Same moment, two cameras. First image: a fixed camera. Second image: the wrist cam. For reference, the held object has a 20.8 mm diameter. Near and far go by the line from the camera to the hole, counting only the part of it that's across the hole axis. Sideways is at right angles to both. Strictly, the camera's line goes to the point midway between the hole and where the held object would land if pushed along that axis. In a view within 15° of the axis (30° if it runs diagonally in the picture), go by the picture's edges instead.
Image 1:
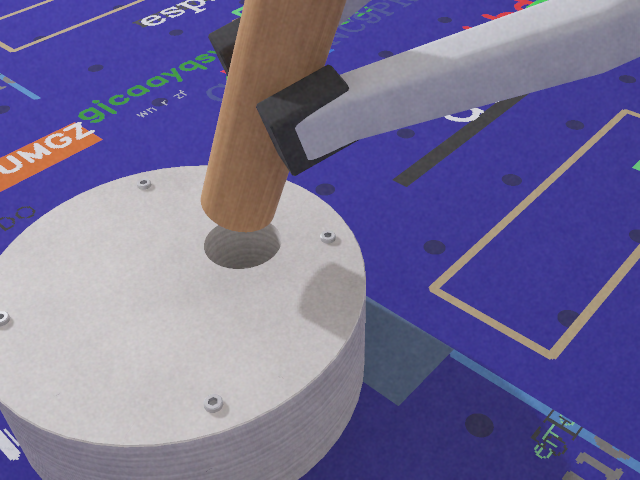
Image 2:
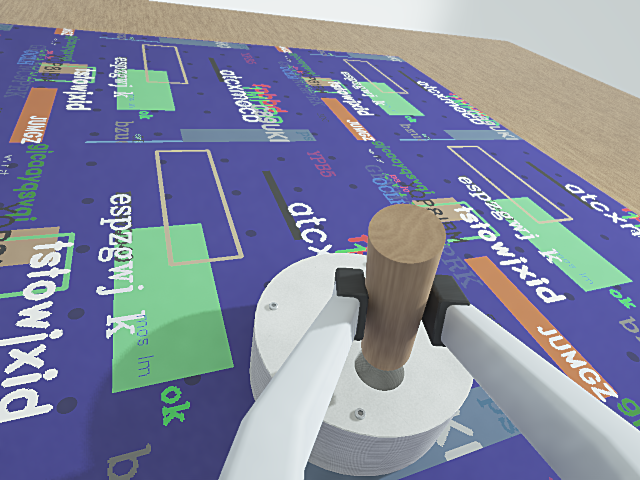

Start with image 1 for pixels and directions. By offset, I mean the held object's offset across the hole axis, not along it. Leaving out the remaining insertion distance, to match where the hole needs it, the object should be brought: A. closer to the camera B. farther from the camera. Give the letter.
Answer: B
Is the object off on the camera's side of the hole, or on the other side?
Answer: the camera's side
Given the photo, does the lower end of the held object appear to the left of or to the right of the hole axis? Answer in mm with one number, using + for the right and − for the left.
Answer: 0
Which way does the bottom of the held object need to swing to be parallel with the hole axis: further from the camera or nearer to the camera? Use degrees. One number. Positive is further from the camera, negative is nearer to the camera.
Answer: -8
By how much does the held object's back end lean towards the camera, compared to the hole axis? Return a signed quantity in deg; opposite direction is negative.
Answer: 8
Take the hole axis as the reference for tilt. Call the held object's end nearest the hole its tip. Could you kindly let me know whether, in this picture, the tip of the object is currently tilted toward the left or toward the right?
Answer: The tip is tilted toward the left.
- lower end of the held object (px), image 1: (238, 204)
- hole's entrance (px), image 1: (242, 242)
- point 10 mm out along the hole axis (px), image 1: (239, 215)
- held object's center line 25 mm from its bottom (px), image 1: (257, 134)
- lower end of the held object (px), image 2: (386, 346)
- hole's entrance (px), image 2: (379, 367)
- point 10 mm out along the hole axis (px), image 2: (385, 353)
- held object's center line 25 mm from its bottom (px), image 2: (391, 318)
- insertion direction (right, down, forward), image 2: [-0.17, 0.78, 0.61]
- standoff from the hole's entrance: 15 mm
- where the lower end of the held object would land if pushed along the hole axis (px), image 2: (377, 366)
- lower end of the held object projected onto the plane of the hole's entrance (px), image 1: (243, 244)
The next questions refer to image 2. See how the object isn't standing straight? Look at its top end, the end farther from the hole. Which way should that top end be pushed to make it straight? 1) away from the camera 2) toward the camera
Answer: 1
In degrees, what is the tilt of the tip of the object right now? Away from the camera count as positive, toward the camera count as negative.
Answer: +18°
